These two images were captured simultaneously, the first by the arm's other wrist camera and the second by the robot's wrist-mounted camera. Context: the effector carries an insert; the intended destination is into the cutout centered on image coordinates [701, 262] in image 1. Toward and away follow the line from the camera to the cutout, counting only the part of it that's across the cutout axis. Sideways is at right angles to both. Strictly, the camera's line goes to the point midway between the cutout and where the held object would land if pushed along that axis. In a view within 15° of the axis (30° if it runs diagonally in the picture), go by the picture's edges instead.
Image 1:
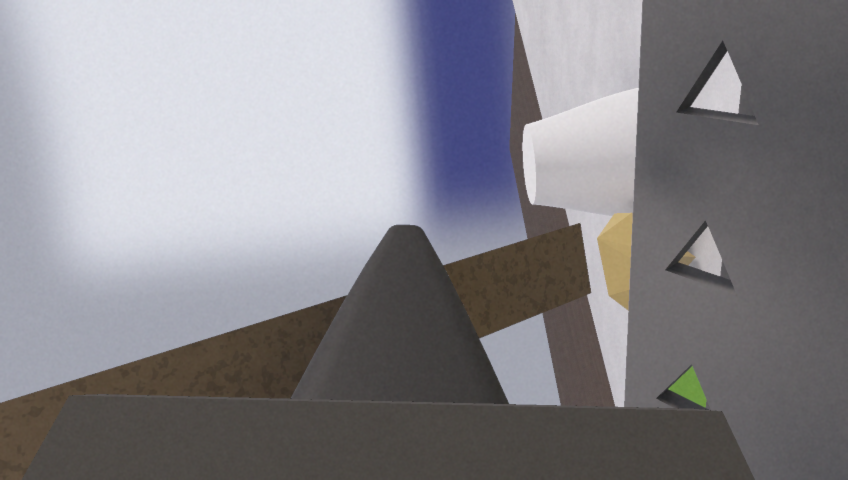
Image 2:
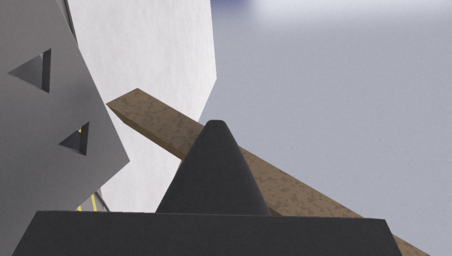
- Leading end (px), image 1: [570, 257]
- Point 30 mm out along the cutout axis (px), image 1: [597, 325]
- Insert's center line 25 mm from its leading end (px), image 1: [456, 297]
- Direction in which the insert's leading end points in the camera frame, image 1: [0.80, -0.22, 0.56]
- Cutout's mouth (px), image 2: [36, 71]
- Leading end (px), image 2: [122, 105]
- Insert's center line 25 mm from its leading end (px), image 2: [186, 144]
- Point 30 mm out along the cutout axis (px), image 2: [97, 107]
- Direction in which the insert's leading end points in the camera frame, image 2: [-0.80, -0.45, 0.39]
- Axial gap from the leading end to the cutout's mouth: 26.3 mm
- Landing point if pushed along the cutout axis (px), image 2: [71, 77]
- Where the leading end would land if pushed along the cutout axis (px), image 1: [661, 211]
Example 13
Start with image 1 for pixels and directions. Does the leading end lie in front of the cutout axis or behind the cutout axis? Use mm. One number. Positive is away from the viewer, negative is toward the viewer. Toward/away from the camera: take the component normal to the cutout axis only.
1.3
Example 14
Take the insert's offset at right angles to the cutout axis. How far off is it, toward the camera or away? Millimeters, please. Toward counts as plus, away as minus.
-1.3 mm
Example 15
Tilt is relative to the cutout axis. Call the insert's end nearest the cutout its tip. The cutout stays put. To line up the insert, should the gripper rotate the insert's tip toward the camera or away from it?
Rotate the tip 3.5° toward the camera.
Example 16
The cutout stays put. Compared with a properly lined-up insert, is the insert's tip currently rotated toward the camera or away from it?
The tip is rotated 3.5° away from the camera.
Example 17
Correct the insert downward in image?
Yes
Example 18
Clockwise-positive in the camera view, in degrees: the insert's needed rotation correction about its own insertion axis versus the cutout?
-12.9°
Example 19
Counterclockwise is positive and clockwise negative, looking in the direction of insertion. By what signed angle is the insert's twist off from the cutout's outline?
-12.9°
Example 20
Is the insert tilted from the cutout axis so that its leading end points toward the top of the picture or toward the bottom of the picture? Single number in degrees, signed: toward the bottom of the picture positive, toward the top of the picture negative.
5.2
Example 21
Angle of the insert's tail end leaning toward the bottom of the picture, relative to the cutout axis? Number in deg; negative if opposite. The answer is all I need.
-5.2
